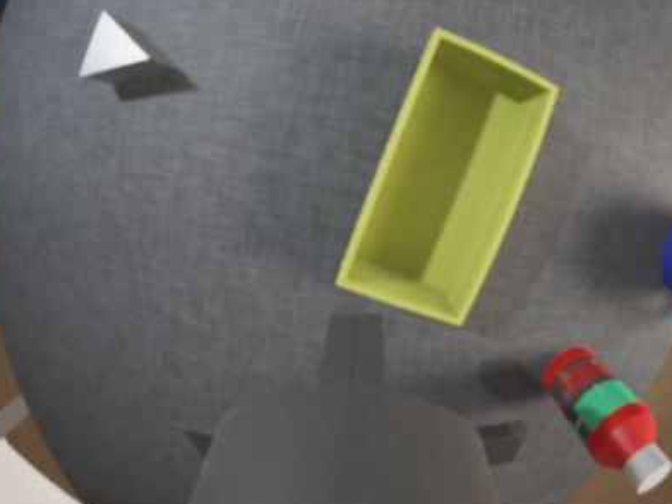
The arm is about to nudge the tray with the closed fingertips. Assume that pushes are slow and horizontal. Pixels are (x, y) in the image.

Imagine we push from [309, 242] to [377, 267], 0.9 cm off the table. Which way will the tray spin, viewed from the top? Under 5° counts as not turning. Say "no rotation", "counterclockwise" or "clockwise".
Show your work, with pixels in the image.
In the image, it goes mostly right.
The center of mass is at [442, 178].
The push's line passes below the center of mass.
Pushing right, below the center of mass, turns it counterclockwise.
Answer: counterclockwise
